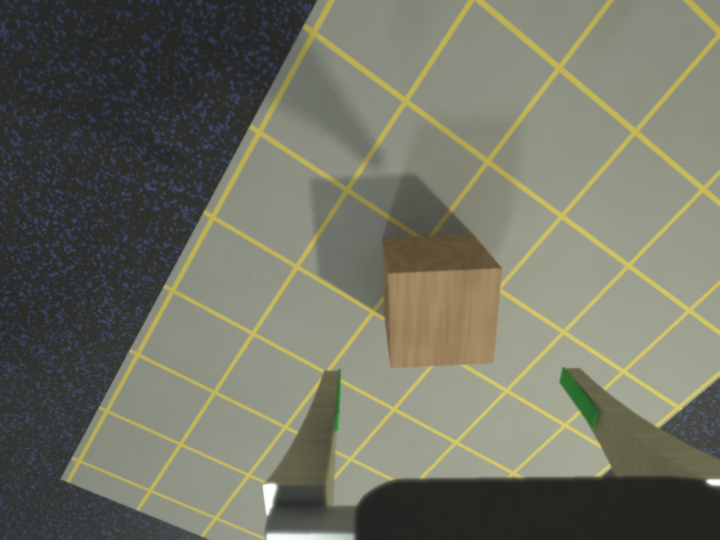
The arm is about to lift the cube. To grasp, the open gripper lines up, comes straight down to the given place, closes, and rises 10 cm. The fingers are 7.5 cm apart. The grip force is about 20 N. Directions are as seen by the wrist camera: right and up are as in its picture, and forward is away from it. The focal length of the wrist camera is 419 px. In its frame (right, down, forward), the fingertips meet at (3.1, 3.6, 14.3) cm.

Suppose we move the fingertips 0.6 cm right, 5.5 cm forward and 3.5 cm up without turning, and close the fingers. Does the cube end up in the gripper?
Yes.

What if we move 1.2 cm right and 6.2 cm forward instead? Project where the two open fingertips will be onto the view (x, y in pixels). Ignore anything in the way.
(370, 344) and (523, 343)

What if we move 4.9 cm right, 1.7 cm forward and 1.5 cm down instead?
(472, 404) and (668, 402)

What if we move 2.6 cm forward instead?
(344, 360) and (529, 358)

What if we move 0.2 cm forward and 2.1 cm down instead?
(341, 434) and (558, 432)

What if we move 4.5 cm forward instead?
(345, 351) and (512, 349)

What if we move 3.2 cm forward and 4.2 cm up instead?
(344, 257) and (524, 256)

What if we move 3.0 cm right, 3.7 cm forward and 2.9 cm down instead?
(415, 421) and (589, 419)

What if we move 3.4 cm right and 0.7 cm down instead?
(441, 397) and (660, 395)
